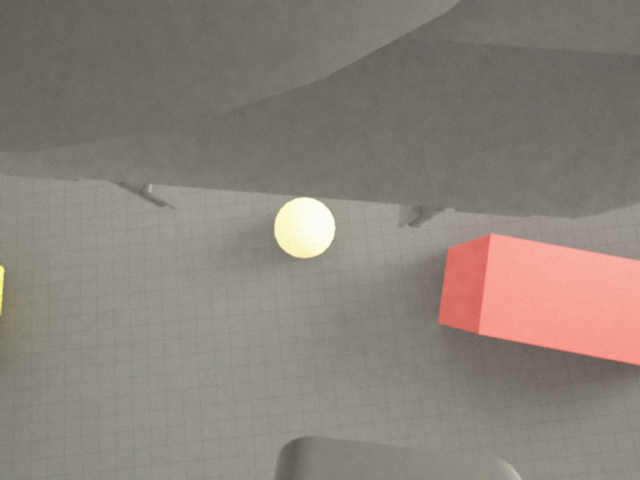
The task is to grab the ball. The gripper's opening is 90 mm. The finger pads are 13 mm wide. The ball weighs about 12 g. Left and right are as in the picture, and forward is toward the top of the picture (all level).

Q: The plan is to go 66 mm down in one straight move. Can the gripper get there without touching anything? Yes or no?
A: Yes
